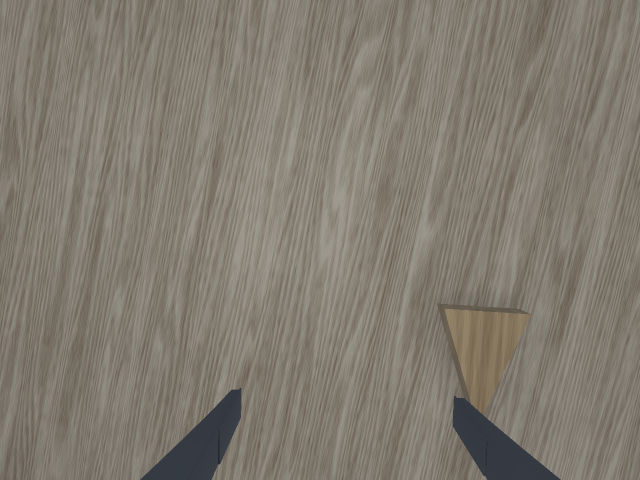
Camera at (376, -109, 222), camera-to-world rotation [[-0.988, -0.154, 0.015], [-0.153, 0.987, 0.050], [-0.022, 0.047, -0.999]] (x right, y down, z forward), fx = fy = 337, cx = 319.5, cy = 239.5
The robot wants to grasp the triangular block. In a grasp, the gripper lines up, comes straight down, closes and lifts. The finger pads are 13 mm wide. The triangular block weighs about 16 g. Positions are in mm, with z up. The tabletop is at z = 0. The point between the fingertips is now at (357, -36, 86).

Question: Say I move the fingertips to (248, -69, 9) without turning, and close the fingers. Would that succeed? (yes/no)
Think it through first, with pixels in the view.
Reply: Open fingertips: (449, 315) and (589, 319)
Their height above the table: 9 mm
Way in: a finger hits the triangular block at (451, 327).
Answer: no
